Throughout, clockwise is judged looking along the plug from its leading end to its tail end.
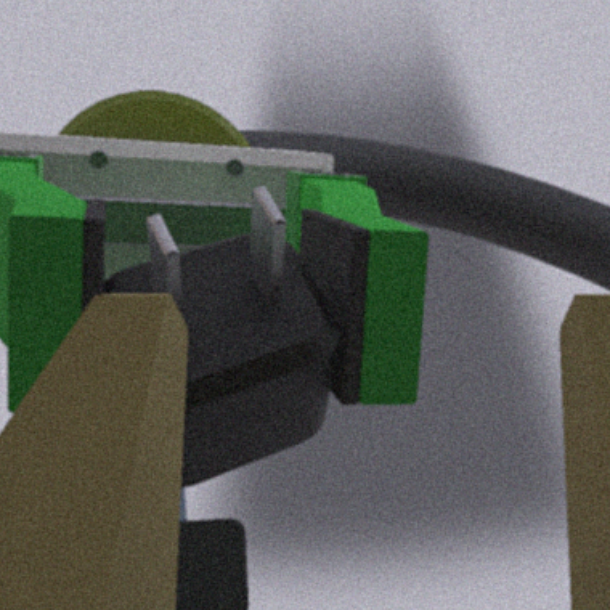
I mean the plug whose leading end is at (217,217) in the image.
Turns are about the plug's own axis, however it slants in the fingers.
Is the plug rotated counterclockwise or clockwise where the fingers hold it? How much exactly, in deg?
counterclockwise, 18°
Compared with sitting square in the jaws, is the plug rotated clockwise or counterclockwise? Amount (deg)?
counterclockwise, 18°
